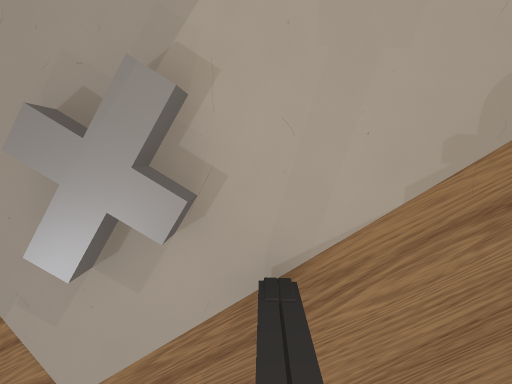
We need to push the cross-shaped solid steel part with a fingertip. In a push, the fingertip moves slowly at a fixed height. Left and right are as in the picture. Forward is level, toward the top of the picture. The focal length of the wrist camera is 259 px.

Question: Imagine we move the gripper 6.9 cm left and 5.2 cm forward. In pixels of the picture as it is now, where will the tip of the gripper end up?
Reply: (144, 198)

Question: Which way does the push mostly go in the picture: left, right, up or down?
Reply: left

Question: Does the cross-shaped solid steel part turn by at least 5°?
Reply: No.

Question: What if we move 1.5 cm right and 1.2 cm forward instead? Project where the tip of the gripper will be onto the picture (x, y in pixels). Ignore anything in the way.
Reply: (305, 273)

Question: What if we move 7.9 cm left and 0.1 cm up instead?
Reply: (131, 292)

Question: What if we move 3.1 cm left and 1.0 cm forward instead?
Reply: (219, 276)
